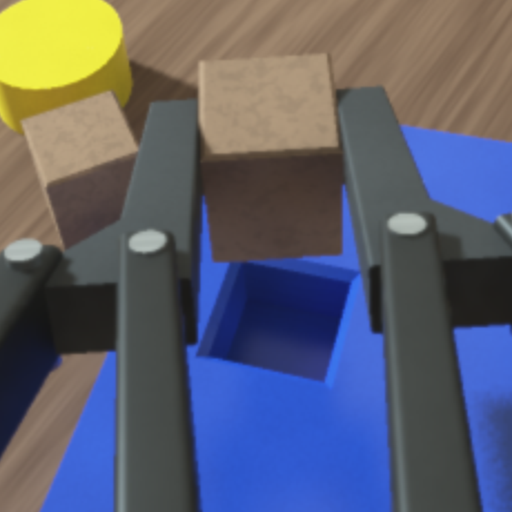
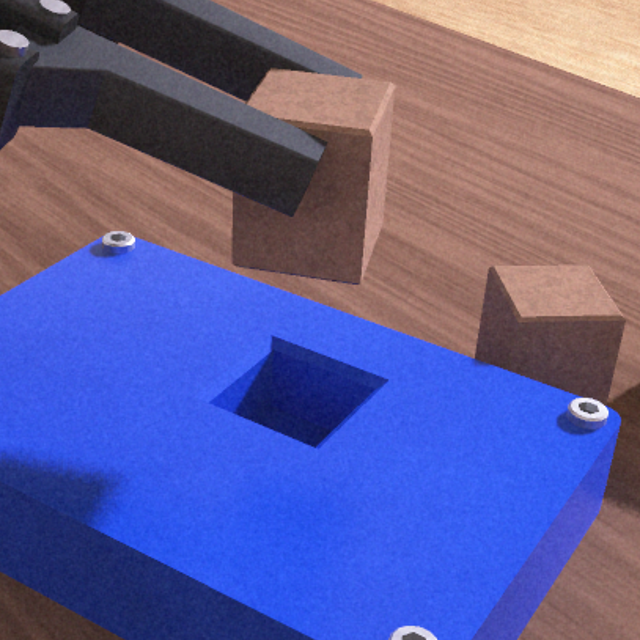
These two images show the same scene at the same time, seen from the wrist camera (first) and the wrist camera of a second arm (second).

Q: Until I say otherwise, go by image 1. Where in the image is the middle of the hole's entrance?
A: [280, 313]

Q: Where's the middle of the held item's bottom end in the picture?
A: [273, 210]

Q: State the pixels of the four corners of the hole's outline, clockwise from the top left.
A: [241, 255], [351, 277], [324, 377], [206, 351]

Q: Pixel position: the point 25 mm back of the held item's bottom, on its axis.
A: [268, 108]

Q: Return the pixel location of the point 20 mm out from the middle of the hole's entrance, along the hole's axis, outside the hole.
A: [274, 248]

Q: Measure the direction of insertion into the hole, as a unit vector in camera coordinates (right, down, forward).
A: [0.08, 0.72, 0.69]

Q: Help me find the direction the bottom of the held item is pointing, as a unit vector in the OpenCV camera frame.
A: [0.05, 0.71, 0.70]

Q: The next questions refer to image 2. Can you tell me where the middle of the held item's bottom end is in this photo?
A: [309, 247]

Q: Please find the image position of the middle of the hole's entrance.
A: [293, 388]

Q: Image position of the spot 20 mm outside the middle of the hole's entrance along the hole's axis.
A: [300, 291]

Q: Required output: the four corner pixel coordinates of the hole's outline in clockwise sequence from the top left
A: [207, 395], [274, 341], [376, 381], [314, 440]

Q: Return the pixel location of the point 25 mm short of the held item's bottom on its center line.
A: [317, 106]

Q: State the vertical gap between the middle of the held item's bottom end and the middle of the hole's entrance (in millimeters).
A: 28.9 mm

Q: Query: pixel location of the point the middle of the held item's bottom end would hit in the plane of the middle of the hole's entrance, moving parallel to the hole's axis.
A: [298, 390]

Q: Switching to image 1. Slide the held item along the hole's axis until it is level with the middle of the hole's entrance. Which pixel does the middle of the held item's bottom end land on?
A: [282, 308]

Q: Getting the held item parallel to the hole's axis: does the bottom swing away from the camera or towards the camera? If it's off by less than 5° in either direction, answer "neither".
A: neither

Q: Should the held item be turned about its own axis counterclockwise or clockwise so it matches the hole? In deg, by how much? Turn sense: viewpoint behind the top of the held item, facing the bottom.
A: clockwise, 18.6°

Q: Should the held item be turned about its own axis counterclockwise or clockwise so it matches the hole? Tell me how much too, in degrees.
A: clockwise, 18.6°

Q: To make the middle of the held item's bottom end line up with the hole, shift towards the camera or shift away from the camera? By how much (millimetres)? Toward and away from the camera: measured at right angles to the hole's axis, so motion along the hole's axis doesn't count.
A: towards, 1.1 mm

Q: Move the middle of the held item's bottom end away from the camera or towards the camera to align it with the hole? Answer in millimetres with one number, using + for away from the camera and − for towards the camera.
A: -1.1

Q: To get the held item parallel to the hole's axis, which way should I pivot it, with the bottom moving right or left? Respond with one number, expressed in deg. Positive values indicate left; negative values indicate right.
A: -1.3
